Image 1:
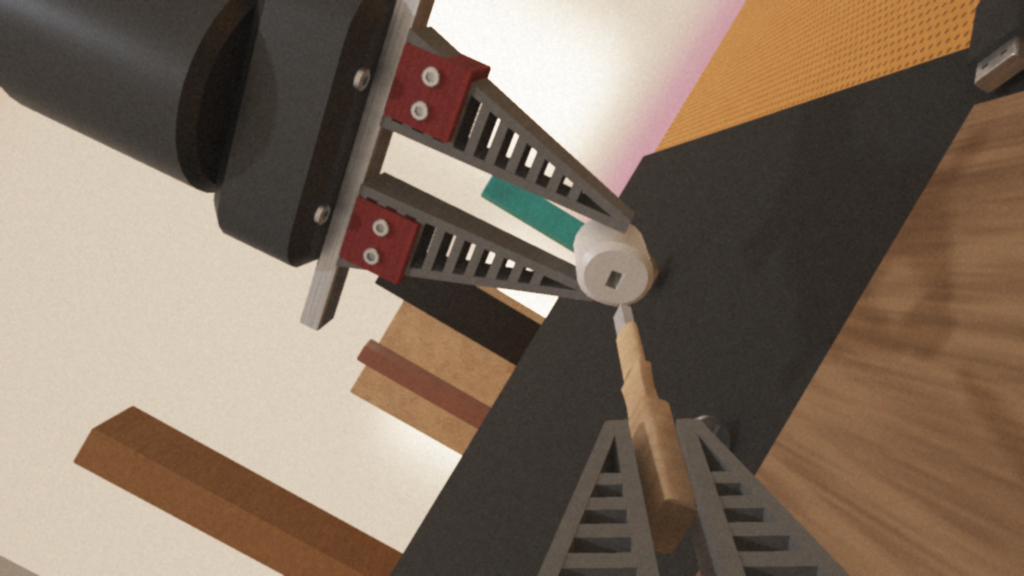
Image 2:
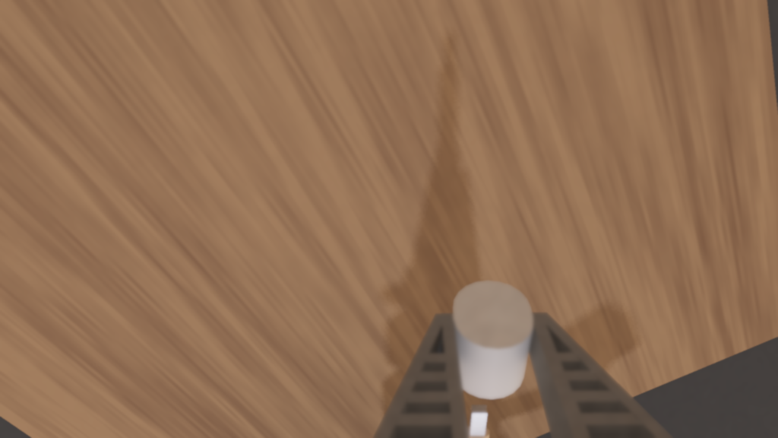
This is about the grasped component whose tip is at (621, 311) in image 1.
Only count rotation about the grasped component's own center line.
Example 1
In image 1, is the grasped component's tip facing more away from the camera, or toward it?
away
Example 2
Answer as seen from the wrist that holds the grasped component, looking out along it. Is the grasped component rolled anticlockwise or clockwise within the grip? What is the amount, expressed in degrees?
23.2° clockwise
